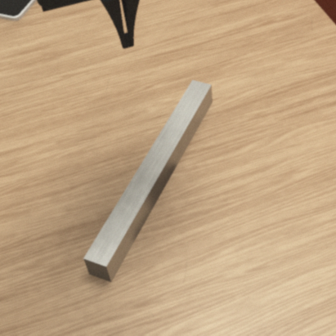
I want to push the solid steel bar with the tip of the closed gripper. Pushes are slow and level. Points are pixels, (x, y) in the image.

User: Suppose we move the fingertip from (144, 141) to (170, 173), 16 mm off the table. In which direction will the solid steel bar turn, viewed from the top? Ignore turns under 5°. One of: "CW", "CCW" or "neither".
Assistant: CW
